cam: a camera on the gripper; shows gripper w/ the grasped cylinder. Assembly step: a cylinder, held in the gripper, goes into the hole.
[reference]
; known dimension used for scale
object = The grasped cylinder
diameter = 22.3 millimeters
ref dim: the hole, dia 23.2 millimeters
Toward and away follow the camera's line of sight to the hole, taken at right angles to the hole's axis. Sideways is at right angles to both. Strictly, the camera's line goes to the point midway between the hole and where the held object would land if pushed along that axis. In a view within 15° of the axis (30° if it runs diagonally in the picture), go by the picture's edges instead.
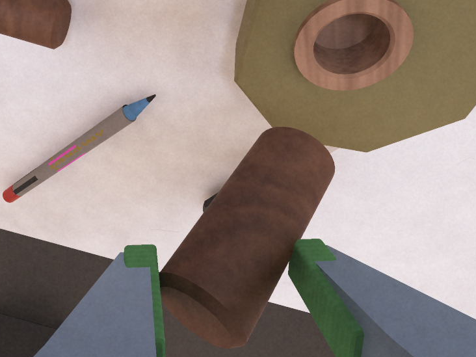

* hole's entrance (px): [351, 47]
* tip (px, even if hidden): [296, 153]
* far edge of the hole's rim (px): [355, 75]
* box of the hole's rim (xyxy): [313, 15, 390, 76]
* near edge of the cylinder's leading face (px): [291, 128]
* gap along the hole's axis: 0.0409 m
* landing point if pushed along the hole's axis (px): [286, 72]
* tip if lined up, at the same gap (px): [380, 130]
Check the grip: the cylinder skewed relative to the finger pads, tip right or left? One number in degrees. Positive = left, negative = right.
-39
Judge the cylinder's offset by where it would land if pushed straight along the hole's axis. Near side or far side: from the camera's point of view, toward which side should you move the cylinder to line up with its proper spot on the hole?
Near side
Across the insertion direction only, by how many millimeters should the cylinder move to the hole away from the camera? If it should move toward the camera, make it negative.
-3.5 mm
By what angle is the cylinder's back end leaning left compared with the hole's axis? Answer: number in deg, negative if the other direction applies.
+25
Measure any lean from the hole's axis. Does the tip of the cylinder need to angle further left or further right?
Further left
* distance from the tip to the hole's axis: 0.0218 m
